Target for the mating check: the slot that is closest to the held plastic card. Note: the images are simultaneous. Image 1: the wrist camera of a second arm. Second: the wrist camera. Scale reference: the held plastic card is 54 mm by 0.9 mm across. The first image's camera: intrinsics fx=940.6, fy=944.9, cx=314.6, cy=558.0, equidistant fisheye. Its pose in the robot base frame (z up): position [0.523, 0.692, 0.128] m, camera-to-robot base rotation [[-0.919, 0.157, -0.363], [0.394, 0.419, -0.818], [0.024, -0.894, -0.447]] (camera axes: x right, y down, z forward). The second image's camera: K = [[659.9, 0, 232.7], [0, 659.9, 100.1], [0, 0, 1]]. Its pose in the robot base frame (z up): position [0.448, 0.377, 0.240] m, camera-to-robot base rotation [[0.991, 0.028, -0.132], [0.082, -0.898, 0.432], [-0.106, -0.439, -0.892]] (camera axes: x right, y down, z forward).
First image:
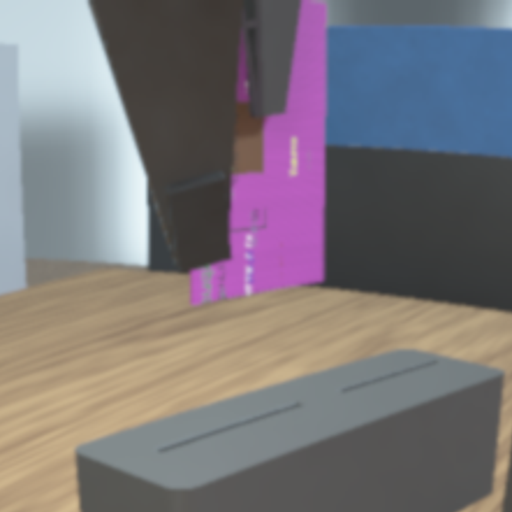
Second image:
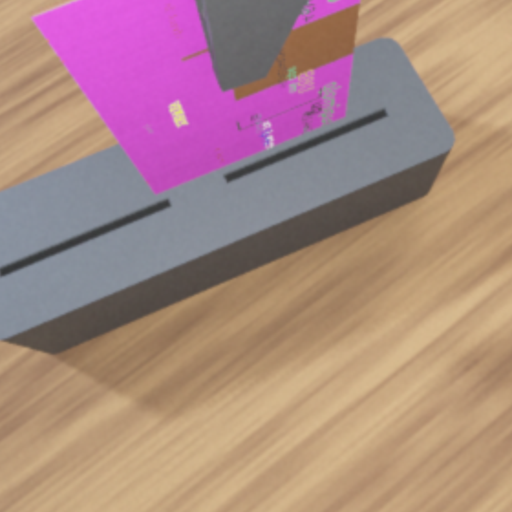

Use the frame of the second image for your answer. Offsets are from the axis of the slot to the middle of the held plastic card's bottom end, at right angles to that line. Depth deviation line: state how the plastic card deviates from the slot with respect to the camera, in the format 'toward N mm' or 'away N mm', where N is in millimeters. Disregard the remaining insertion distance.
toward 15 mm
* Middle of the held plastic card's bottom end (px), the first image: [261, 292]
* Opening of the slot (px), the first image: [234, 424]
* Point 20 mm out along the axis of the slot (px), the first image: [233, 354]
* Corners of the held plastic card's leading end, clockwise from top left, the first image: [194, 304], [317, 281], [319, 281], [196, 304]
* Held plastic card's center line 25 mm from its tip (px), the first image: [260, 205]
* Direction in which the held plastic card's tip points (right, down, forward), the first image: [-0.01, 0.90, 0.44]
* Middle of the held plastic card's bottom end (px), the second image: [250, 154]
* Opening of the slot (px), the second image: [307, 144]
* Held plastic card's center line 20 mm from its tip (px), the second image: [244, 124]
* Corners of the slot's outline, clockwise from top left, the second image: [224, 175], [384, 108], [388, 115], [227, 182]
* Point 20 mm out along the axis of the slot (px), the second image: [306, 118]
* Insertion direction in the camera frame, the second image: [0.11, 0.44, 0.89]
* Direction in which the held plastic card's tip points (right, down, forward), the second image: [0.10, 0.42, 0.90]
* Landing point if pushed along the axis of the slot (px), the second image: [259, 193]
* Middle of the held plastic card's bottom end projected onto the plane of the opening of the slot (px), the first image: [260, 402]
